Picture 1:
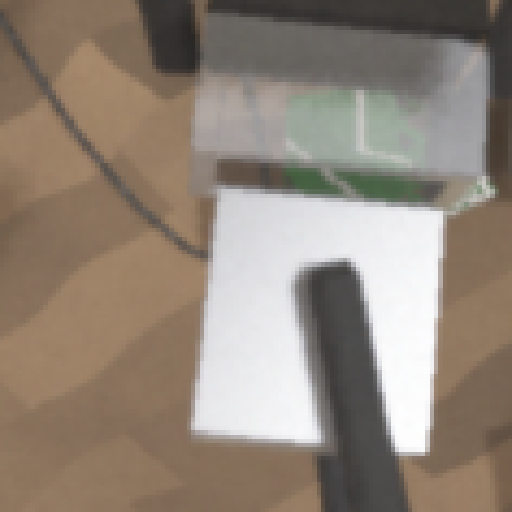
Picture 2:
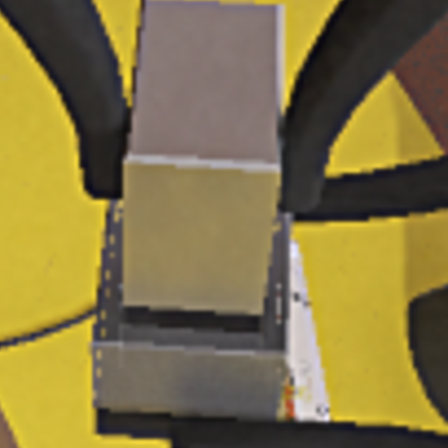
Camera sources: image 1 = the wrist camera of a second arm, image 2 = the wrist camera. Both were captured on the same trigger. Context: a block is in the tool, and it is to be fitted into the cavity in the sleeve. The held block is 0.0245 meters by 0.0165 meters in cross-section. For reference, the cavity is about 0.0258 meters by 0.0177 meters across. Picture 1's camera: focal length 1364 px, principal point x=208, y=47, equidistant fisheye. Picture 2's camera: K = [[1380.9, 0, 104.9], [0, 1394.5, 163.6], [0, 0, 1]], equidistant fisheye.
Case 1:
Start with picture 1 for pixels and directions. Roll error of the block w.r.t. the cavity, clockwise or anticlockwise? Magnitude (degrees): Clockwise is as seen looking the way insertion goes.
0.0 deg
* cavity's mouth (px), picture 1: x=325, y=188
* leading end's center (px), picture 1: x=323, y=210
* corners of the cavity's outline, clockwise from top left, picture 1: x=217, y=157, x=450, y=182, x=421, y=214, x=211, y=193
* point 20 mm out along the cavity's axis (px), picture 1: x=309, y=359
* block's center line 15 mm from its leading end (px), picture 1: x=311, y=338
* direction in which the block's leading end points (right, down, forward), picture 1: [0.11, -0.94, 0.32]
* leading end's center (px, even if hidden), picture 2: x=198, y=229
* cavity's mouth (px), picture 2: x=197, y=242
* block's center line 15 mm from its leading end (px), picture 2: x=203, y=150
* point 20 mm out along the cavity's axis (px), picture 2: x=203, y=137
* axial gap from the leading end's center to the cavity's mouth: 2.6 mm
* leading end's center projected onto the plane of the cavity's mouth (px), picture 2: x=197, y=242
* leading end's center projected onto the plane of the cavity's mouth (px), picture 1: x=325, y=188
